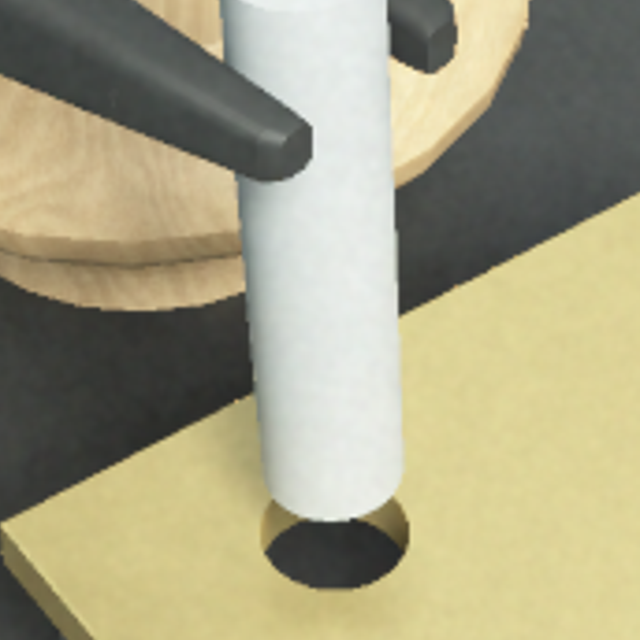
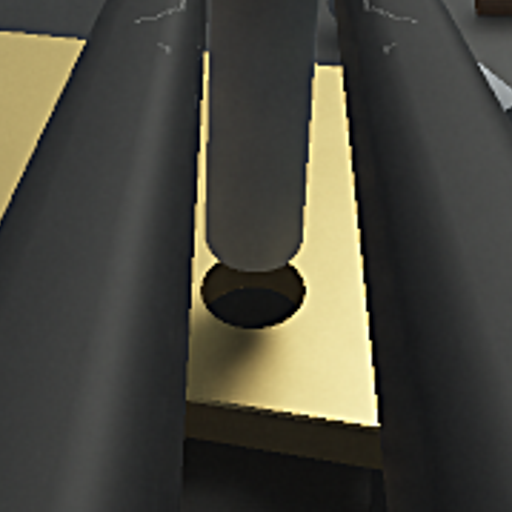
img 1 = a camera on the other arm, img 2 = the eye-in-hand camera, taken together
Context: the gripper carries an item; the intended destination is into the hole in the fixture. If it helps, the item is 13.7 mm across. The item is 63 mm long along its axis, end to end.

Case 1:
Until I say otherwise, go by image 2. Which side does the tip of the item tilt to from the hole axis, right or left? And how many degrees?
2° left
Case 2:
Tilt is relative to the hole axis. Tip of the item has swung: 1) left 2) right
1
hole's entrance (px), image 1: (334, 531)
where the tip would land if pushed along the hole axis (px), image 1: (331, 530)
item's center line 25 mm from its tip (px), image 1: (321, 286)
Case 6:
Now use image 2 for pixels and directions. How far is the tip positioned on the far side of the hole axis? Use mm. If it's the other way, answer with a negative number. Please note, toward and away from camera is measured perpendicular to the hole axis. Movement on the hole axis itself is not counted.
-0.4
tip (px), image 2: (253, 234)
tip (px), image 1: (332, 466)
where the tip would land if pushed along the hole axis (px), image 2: (253, 290)
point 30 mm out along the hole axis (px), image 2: (253, 109)
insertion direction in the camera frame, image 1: [0.03, 0.58, 0.81]
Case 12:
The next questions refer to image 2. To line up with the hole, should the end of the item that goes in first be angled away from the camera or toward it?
toward
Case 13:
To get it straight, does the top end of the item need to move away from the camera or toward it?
Away
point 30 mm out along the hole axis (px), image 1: (339, 325)
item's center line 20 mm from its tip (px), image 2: (259, 116)
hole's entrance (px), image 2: (253, 288)
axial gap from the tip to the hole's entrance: 9.8 mm
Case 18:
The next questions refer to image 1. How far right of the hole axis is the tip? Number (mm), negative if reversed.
-0.3
